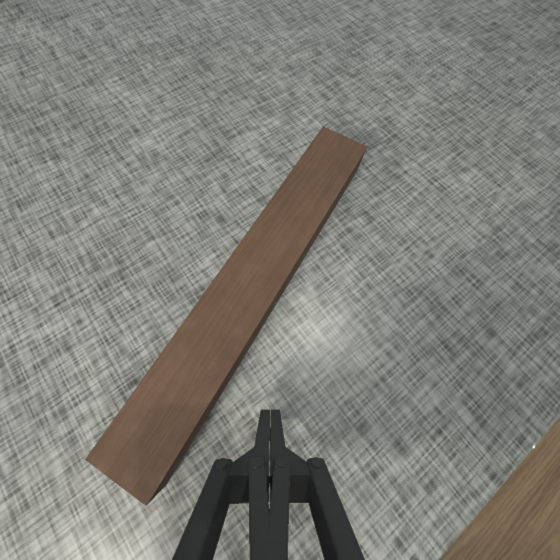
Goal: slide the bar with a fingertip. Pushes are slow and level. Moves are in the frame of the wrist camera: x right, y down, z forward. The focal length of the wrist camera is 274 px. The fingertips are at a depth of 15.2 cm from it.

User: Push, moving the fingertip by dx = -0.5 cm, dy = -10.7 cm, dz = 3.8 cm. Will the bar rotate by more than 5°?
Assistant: No

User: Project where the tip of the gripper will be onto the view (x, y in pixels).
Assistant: (264, 238)
